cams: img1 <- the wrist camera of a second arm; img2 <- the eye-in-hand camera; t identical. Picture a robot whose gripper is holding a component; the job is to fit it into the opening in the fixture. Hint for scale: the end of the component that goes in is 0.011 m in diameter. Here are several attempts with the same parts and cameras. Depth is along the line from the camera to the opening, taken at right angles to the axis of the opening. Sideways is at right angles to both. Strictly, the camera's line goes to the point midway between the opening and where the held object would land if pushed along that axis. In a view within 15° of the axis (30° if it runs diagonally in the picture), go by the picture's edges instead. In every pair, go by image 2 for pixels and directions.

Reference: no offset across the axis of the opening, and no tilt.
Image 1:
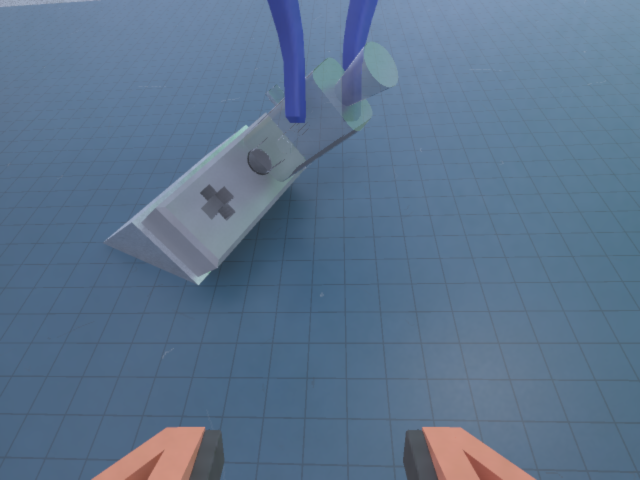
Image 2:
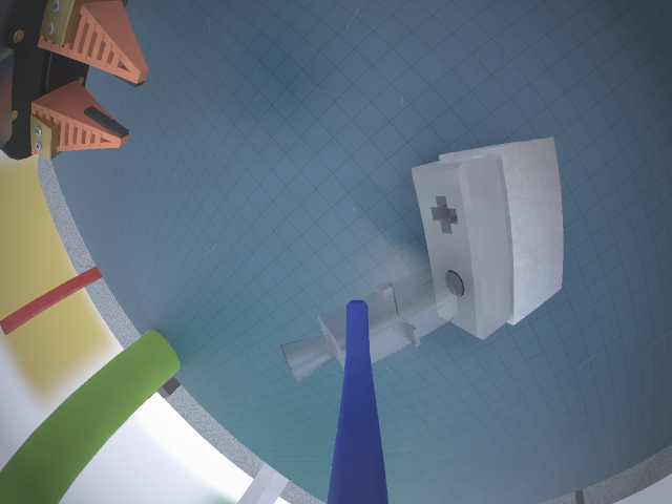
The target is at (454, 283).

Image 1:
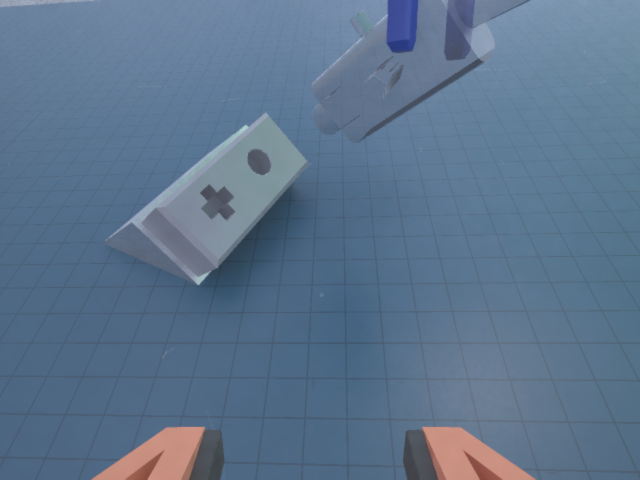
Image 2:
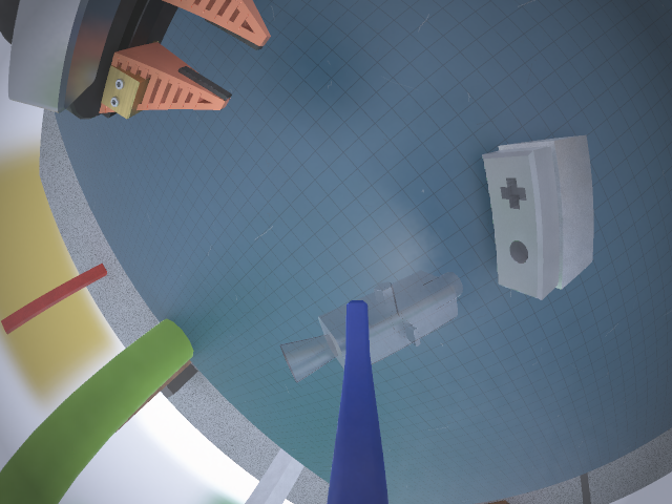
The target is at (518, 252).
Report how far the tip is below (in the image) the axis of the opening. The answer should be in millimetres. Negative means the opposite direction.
-3.0
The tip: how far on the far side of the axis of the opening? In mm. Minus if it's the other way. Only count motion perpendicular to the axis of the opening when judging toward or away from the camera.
1.1

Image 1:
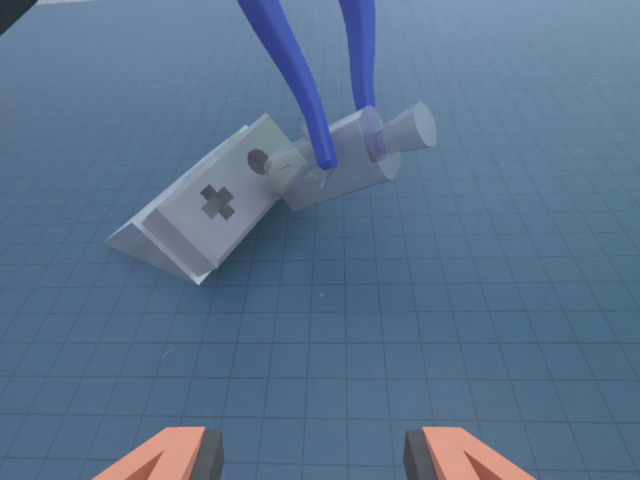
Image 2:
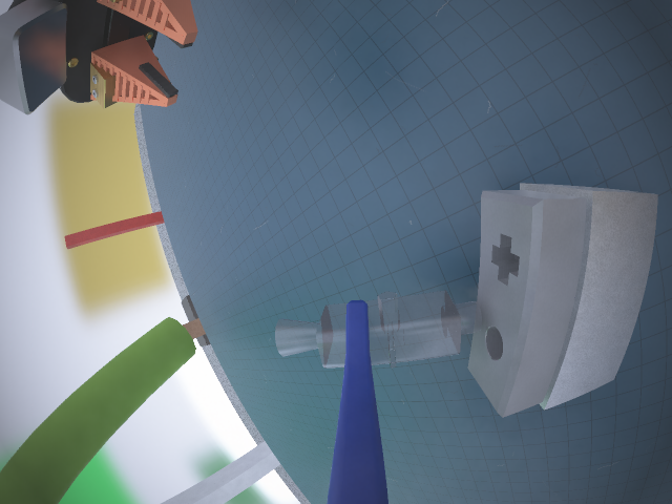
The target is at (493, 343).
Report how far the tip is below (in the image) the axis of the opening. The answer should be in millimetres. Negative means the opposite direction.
-10.4
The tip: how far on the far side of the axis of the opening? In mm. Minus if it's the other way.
5.9

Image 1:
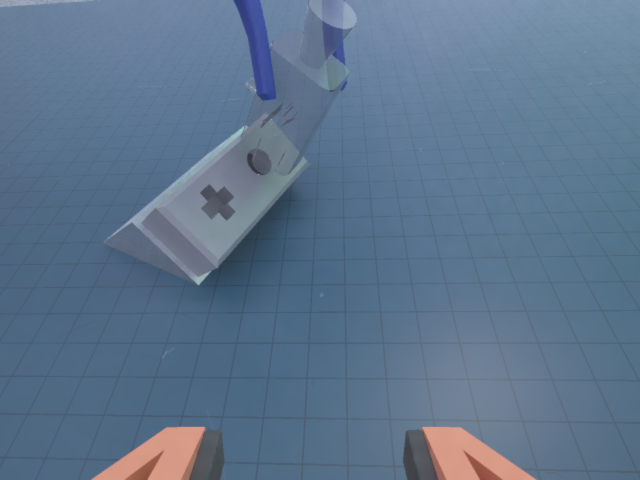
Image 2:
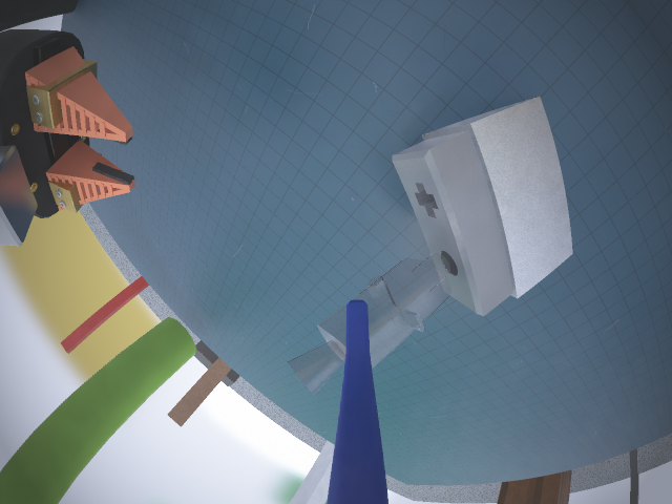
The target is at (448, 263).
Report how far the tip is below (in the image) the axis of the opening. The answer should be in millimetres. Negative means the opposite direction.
-1.8
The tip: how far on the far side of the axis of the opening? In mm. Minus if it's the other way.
1.1

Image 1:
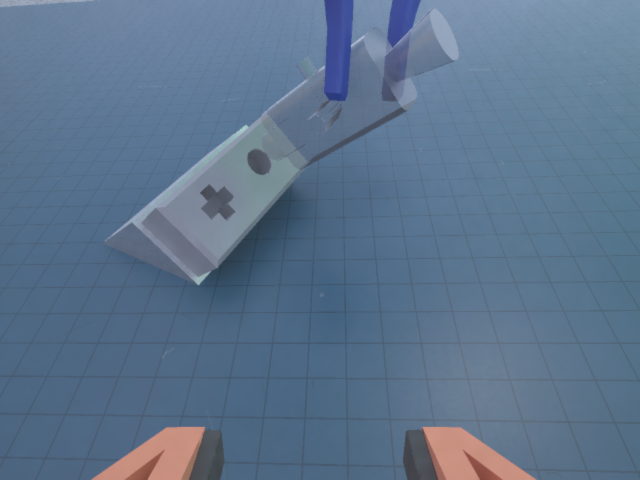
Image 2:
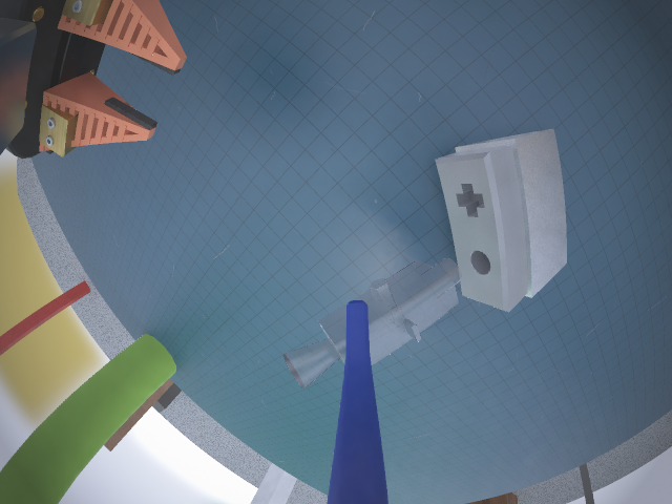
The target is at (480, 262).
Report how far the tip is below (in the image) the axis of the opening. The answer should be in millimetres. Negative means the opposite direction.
-4.3
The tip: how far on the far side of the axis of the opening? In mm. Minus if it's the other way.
-5.2

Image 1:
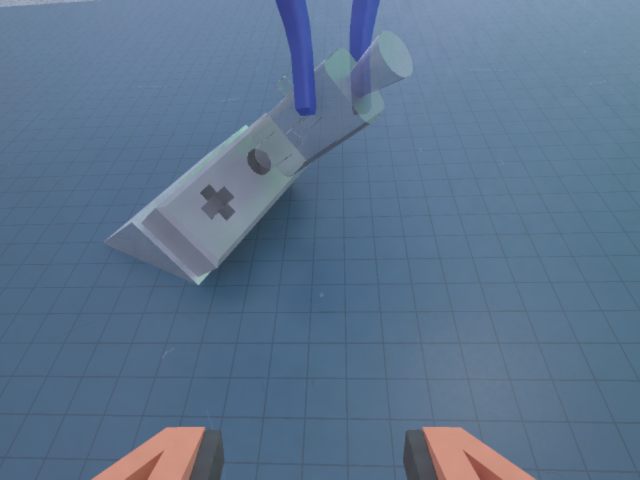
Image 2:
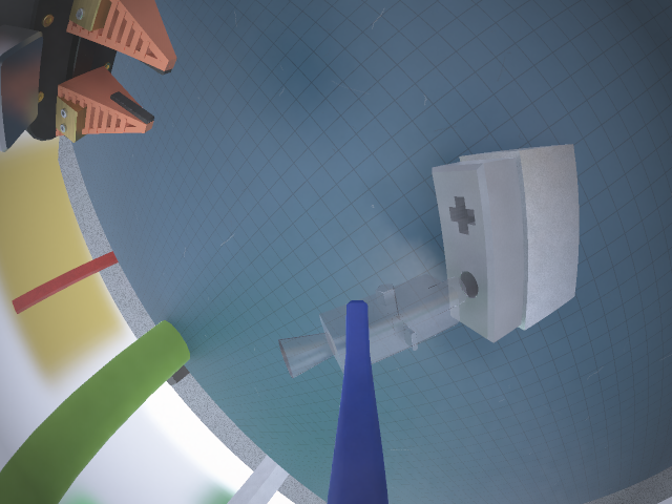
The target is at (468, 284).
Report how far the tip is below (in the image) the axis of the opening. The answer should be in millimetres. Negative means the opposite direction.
0.0
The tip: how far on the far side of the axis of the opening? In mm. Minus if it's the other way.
0.0
